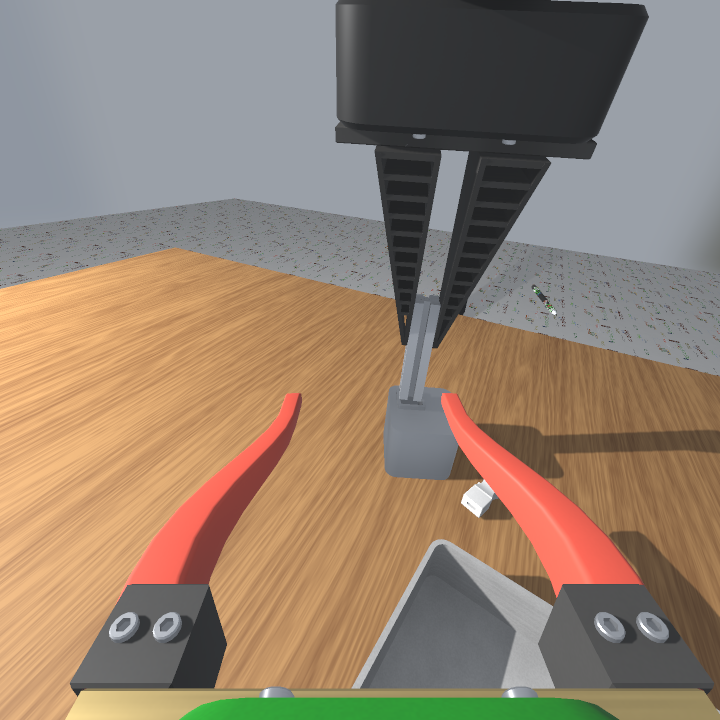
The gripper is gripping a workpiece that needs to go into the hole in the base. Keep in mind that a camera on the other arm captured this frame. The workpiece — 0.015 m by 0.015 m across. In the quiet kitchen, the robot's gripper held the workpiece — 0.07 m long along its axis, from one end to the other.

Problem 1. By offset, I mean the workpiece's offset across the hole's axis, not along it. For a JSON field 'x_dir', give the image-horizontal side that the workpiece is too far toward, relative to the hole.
left
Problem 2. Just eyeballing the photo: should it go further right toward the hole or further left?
It should go further right.
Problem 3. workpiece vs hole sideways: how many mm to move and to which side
1.1 mm, right
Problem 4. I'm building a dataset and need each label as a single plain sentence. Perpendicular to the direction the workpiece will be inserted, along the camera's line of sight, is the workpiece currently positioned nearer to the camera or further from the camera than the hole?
It is positioned nearer to the camera.
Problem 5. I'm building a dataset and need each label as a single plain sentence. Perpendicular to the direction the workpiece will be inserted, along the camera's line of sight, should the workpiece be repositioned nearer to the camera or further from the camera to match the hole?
It should be repositioned further from the camera.
